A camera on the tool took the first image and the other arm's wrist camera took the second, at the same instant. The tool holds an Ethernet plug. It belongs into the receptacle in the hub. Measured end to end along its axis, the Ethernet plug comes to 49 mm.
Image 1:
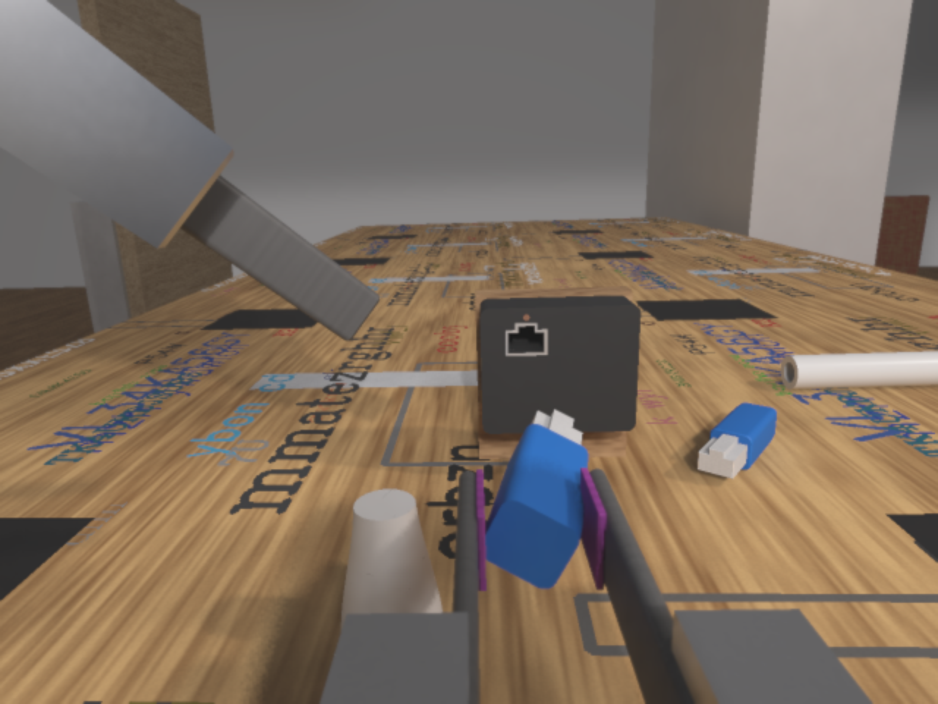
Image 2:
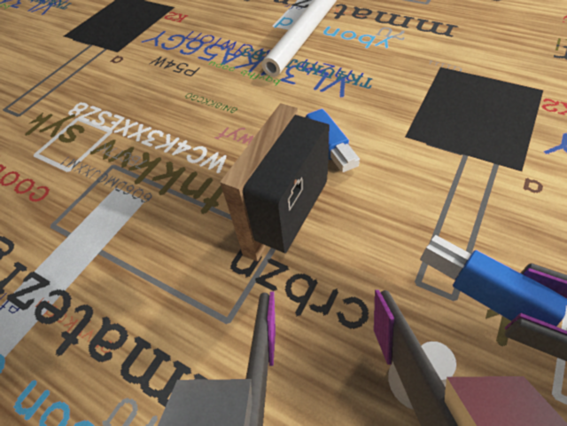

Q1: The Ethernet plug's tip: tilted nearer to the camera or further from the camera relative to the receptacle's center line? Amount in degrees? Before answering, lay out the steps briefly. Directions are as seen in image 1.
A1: Tip at (553, 432)
30 mm back along its center line: (540, 492)
If it were straight, that would be at (573, 495)
The difference has a component of 10.3 px nearer to the camera
At about 4.71 px/mm, that's 10.3 / 4.71 = 2.2 mm
Its rear end leans asin(2.2 / 30) = 4° that way, so its tip points further from the camera
So: 4 degrees further
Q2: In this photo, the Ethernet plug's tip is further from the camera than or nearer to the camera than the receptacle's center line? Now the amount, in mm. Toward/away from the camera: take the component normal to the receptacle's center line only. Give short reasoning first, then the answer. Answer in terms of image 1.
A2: Image 1: tip at (553, 432), receptacle at (526, 342)
Image 2: tip at (427, 247), receptacle at (295, 193)
Let g be the gap along the axis, d the offset away from image 1's camera, and s the offset to the right in image 1
s ≈ -0.3 mm
In image 1 it looks 22.4 mm out along the axis: 0.27 g + 0.96 d = 22.4
In image 2 it looks 58.0 mm out along the axis: 0.95 g + 0.29 d + 0.09 s = 58.0
Solving: g = 59.0 mm, d = 6.7 mm
So: 6.7 mm further
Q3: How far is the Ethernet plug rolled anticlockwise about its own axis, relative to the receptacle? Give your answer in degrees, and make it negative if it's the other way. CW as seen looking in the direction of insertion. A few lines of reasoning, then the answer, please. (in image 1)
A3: Across its tip, its midline runs from (531, 421) to (576, 444)
Matched to the receptacle, that would run from (529, 431) to (578, 434)
So it's rolled about 25° clockwise
So: -25
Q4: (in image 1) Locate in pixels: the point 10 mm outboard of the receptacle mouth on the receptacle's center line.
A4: (529, 351)
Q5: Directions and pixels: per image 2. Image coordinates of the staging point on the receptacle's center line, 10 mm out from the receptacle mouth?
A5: (316, 201)
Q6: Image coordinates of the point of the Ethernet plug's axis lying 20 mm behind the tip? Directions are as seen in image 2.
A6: (475, 274)
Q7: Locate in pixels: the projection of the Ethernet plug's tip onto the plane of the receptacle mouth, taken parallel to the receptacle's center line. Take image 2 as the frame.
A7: (297, 200)
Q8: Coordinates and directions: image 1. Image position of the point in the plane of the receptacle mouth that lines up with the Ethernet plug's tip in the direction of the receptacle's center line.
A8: (531, 361)
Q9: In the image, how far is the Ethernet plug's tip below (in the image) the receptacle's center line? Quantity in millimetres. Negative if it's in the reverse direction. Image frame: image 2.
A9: +2.2
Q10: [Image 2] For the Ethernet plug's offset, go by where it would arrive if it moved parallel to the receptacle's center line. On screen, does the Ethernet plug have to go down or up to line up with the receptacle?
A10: Up
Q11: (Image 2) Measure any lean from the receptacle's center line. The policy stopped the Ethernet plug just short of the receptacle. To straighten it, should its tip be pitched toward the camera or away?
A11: Its tip should be pitched toward the camera.
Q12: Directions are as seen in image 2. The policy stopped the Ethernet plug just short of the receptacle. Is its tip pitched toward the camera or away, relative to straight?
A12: Its tip is pitched away from the camera.
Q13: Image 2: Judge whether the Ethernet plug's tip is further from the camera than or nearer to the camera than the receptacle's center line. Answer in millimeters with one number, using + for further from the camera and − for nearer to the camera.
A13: +6.3
